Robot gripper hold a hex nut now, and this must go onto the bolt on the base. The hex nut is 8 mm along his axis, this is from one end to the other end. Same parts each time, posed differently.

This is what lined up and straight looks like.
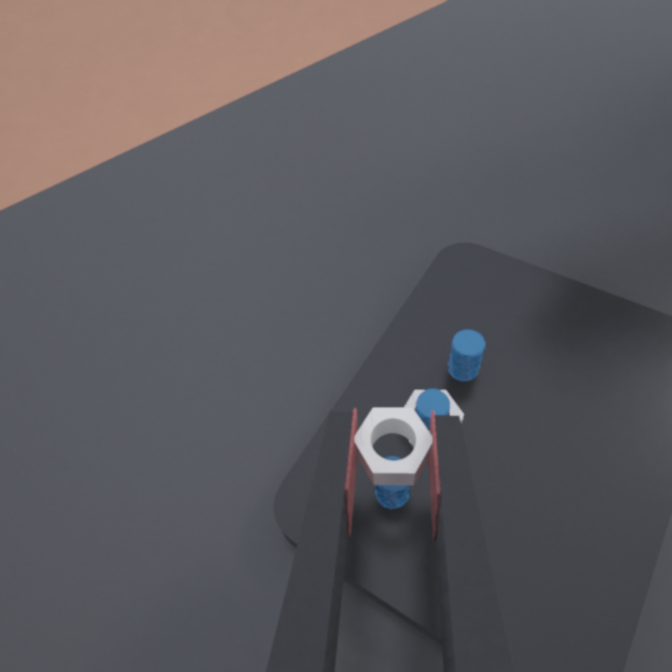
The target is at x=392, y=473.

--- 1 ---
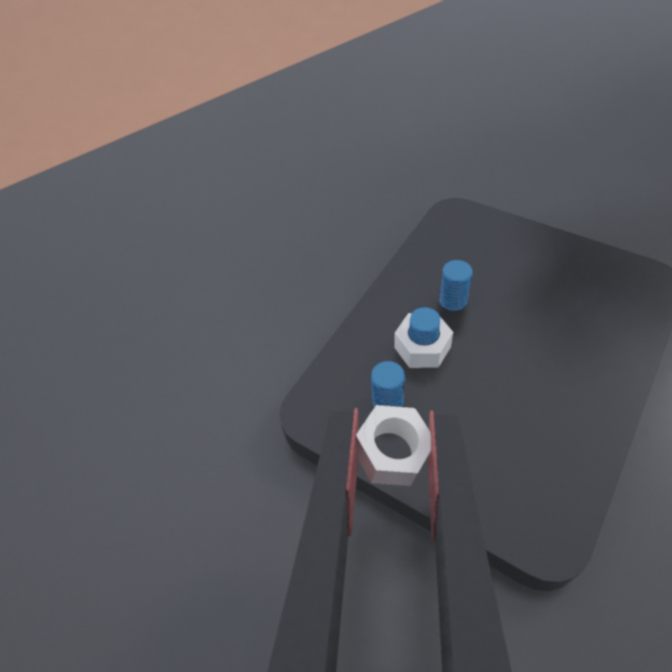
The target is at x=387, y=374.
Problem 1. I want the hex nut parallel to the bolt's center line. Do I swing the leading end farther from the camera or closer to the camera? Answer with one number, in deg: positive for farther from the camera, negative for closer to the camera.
-1
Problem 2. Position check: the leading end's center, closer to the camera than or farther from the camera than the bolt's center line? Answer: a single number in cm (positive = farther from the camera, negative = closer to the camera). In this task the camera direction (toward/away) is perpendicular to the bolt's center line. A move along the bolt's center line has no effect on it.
-2.98
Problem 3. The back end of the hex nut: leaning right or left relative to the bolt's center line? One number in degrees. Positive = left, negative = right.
-9
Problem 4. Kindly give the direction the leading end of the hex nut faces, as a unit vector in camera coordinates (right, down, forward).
[-0.08, 0.58, 0.81]

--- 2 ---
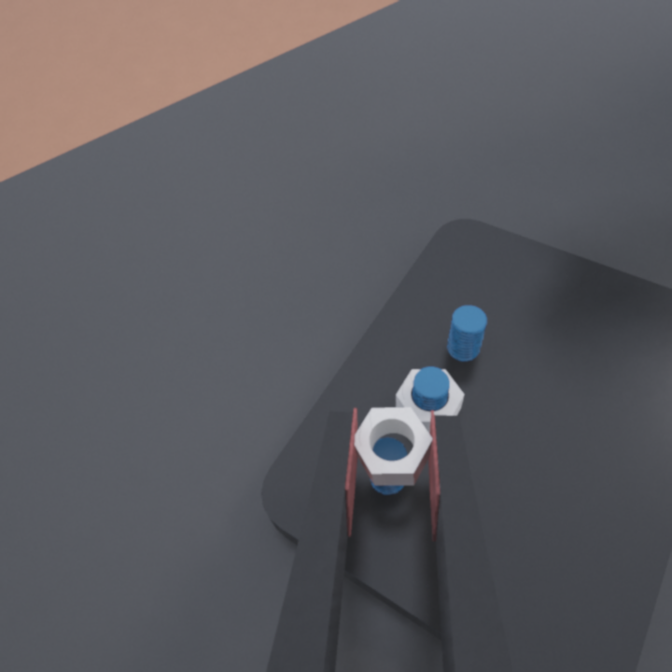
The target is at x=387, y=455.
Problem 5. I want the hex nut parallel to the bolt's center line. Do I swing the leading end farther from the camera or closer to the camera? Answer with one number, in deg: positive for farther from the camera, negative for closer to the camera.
-1
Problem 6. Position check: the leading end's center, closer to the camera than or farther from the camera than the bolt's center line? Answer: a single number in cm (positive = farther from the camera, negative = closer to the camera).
-0.01
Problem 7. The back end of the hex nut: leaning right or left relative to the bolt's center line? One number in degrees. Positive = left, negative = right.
3
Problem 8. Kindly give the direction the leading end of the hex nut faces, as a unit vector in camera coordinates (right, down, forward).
[0.13, 0.55, 0.83]

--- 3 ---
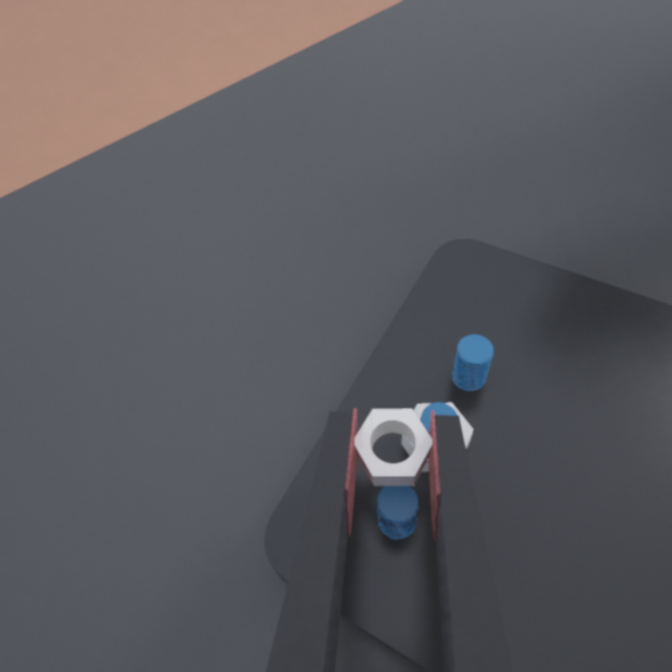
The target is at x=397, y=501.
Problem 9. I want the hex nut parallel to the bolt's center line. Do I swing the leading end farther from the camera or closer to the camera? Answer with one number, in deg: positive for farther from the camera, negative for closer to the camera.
-4
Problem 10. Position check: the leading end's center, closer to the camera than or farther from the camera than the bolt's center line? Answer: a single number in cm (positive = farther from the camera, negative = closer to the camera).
1.14
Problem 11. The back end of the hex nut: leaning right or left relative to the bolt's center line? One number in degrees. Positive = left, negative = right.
1
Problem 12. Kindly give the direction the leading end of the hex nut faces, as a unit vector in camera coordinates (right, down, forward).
[0.10, 0.50, 0.86]

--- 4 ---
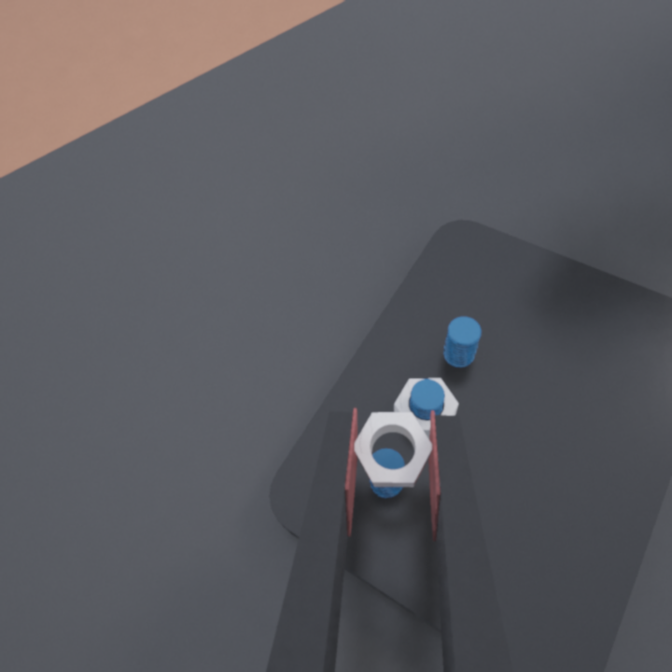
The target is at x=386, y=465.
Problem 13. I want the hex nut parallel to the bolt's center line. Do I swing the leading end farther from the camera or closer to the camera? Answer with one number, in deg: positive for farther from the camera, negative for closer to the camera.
-7
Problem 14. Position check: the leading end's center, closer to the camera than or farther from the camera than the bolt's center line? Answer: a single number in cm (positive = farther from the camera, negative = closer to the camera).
-0.03
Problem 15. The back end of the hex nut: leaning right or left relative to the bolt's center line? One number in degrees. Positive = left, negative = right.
1
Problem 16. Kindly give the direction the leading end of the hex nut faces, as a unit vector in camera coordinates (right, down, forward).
[0.11, 0.38, 0.92]

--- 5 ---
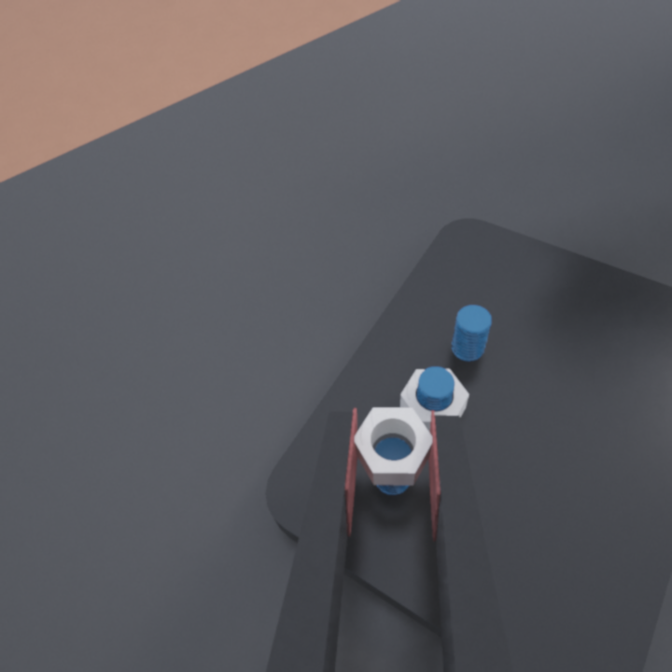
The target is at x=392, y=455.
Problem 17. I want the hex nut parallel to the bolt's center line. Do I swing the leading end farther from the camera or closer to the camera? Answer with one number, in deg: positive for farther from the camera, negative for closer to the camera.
0
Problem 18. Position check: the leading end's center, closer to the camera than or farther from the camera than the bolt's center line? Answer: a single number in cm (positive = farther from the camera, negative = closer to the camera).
0.00
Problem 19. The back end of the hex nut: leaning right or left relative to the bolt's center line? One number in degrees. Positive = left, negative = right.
0
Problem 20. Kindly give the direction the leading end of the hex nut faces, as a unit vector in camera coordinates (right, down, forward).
[0.08, 0.56, 0.83]
